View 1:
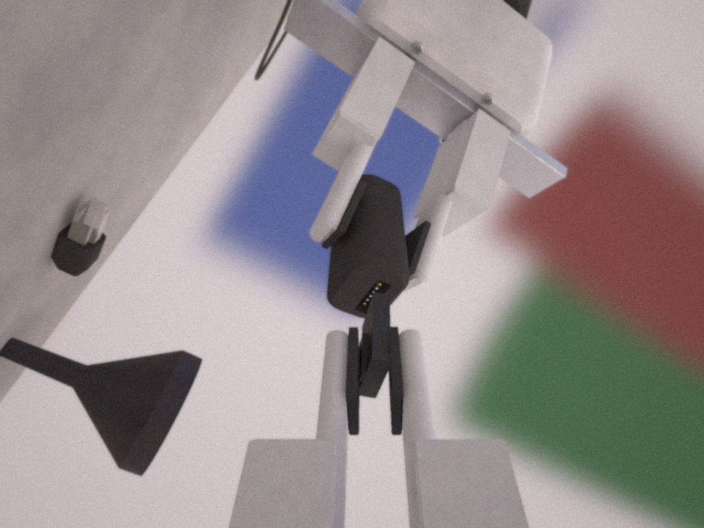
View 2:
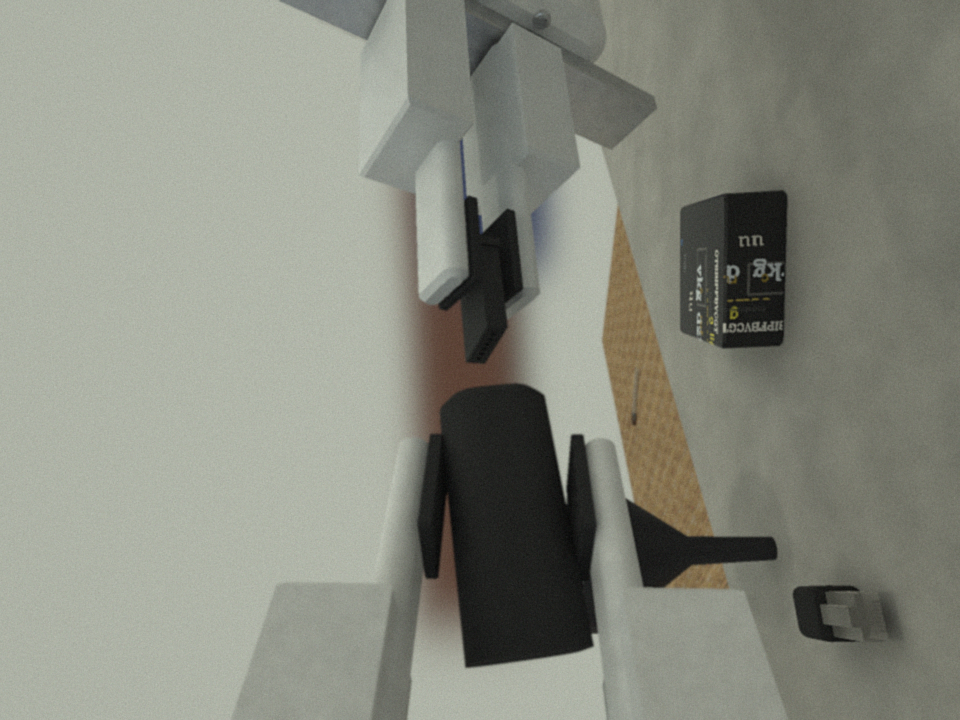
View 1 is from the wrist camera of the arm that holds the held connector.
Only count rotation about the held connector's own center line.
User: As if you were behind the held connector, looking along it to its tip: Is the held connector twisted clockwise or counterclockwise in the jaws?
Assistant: Clockwise
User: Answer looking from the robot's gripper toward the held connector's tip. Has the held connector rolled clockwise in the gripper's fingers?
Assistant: Yes
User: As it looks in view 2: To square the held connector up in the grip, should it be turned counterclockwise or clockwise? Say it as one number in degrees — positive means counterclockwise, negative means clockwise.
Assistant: -14.0
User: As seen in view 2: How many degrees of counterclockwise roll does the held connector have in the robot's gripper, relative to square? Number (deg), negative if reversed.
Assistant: +14.0
